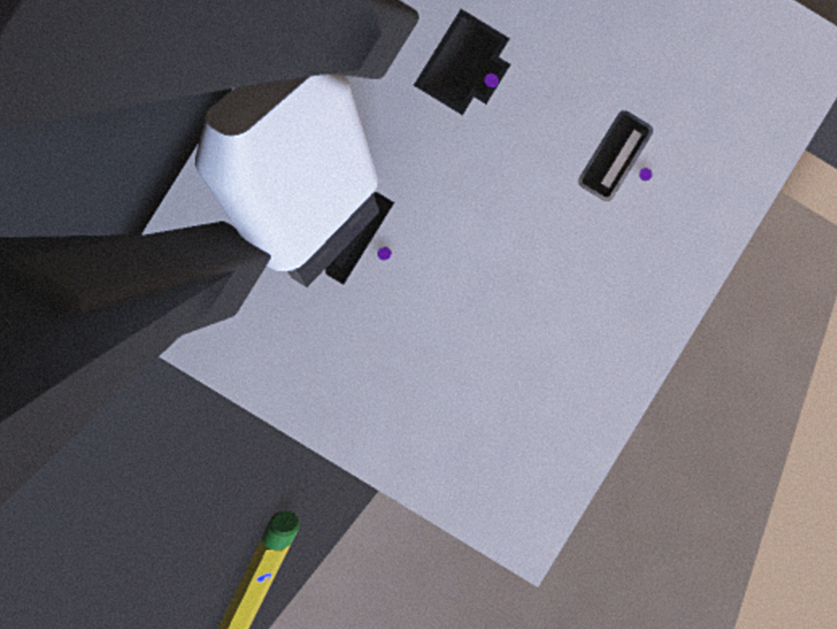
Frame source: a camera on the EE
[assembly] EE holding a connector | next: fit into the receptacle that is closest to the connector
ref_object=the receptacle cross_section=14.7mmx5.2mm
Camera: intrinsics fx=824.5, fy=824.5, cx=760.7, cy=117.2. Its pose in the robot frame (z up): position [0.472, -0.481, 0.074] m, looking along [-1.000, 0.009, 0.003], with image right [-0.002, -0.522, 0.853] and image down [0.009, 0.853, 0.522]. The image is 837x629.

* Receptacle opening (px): (354, 235)
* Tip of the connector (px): (331, 241)
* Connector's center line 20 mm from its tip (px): (301, 175)
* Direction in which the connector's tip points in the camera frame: [-0.24, 0.53, 0.82]
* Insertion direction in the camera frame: [-0.01, 0.01, 1.00]
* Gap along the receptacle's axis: 6.9 mm
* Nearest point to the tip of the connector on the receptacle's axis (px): (331, 241)
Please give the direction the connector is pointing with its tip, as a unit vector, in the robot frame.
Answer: [-0.81, 0.58, 0.08]
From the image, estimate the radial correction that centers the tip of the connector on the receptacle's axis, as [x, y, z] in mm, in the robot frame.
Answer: [0.0, 0.0, 0.0]
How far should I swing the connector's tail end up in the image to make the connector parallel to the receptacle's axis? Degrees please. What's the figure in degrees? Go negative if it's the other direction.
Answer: -26
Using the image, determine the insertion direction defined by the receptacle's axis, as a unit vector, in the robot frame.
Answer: [-1.00, 0.03, 0.00]
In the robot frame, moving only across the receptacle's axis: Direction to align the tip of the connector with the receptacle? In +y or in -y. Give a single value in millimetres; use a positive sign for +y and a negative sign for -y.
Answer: 0.0
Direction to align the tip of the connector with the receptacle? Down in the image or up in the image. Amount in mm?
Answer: 0.0 mm
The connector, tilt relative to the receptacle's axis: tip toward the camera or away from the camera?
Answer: Away
